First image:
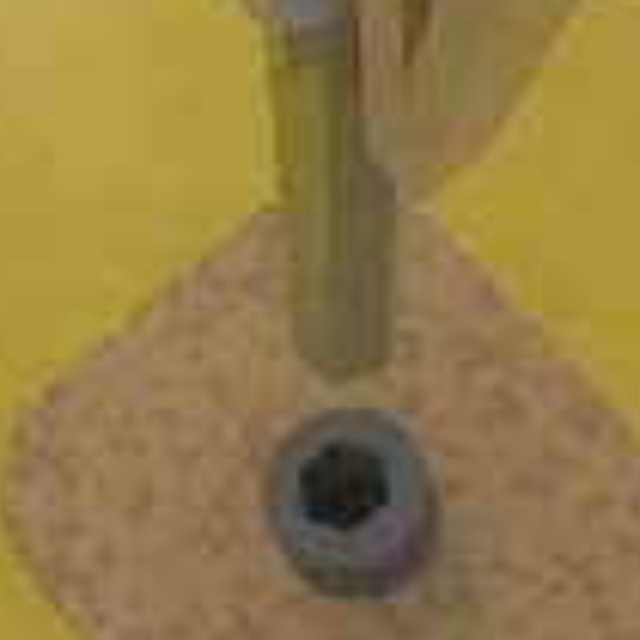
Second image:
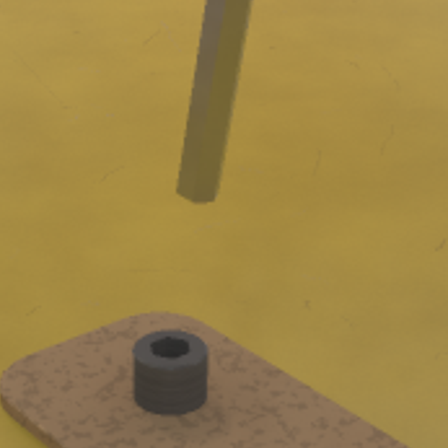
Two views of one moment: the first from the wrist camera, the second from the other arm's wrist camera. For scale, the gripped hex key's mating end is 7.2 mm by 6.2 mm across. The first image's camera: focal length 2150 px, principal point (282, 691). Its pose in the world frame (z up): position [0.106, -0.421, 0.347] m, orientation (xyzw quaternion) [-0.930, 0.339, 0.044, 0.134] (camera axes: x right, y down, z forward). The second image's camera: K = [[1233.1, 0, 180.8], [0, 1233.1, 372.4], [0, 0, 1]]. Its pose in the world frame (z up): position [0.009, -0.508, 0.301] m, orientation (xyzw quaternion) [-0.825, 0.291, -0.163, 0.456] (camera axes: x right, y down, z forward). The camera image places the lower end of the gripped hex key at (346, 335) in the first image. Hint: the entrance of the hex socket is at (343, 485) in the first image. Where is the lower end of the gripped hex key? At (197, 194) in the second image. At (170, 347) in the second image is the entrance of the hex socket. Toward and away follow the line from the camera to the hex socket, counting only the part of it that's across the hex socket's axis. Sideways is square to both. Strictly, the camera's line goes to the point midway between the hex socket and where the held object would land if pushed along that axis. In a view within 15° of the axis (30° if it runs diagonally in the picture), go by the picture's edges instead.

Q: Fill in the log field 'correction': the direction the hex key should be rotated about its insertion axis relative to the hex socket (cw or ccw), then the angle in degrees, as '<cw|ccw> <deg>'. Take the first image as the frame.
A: ccw 22
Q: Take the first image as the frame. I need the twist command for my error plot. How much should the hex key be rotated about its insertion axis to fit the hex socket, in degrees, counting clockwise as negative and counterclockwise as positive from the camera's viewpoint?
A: 22°
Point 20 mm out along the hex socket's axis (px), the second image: (170, 241)
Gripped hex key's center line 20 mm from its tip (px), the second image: (217, 74)
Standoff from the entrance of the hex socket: 28.0 mm
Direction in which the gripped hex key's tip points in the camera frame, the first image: [0.03, 0.19, 0.98]
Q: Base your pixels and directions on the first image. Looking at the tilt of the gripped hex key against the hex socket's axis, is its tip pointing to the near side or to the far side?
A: Far side
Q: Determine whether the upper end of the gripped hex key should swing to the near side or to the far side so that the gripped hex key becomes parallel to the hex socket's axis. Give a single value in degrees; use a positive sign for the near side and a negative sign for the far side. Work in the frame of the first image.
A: -5
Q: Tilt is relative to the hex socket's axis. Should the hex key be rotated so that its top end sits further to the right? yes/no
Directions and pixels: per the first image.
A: no
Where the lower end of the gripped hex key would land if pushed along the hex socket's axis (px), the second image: (195, 346)
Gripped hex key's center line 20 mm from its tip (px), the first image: (344, 205)
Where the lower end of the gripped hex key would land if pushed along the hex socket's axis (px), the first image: (399, 475)
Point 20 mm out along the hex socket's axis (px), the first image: (300, 392)
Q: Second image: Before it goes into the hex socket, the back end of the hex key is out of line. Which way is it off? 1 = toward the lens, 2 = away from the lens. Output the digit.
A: 1
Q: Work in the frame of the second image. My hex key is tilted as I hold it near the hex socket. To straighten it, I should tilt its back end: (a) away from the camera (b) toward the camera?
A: a
